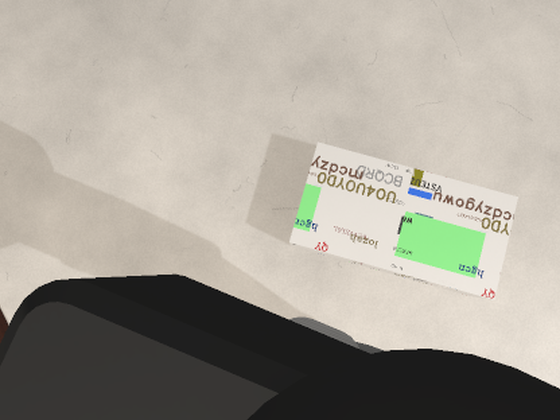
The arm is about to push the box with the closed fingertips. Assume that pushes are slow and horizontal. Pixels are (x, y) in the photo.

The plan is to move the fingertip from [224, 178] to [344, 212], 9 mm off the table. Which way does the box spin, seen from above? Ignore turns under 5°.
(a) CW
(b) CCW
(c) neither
c
